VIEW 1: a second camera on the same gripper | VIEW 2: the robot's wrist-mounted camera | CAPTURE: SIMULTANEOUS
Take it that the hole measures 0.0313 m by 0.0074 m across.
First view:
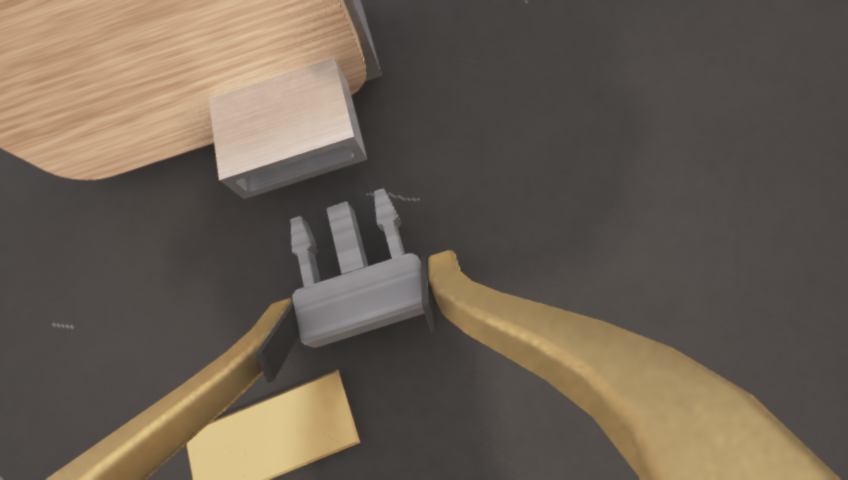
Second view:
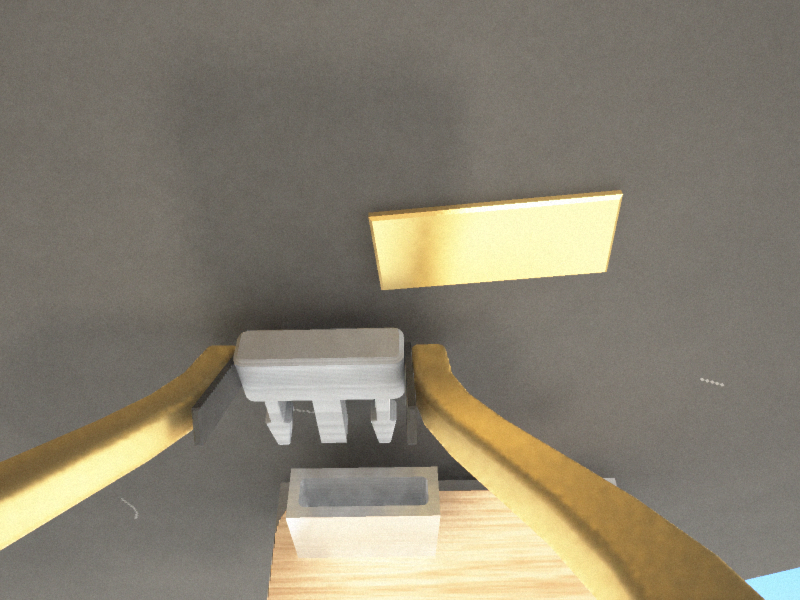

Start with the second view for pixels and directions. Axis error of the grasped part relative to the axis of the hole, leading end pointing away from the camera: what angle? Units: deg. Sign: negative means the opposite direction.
+0.2
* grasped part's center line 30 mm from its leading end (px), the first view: (365, 309)
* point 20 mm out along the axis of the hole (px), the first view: (308, 237)
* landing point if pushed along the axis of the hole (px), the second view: (337, 451)
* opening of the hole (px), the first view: (295, 169)
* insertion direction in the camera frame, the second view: [0.00, 0.68, 0.73]
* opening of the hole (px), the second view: (363, 491)

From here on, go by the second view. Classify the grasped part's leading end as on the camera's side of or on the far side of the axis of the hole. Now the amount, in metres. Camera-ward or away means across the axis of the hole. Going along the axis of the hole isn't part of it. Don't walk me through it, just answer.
far side, 0.0118 m
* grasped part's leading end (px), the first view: (340, 208)
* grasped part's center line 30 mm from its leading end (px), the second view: (321, 357)

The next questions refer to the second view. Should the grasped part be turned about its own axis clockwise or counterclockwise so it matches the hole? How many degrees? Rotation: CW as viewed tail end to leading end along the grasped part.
counterclockwise, 0.4°

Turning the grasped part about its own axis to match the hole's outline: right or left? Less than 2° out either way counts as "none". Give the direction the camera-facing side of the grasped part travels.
none

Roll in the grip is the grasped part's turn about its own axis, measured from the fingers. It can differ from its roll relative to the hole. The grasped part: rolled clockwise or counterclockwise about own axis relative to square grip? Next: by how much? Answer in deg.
0.0°
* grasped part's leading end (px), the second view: (335, 432)
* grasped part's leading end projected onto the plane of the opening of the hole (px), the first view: (333, 179)
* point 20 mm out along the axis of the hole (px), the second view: (360, 450)
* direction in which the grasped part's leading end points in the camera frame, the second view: [0.02, 0.67, 0.74]
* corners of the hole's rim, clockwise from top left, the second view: (300, 478), (427, 476), (428, 505), (297, 507)

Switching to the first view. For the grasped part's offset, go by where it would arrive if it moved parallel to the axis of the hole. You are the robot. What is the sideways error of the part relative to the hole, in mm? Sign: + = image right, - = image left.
+9.5 mm

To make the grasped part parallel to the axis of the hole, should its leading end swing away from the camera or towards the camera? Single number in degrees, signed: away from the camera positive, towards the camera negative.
-0.7
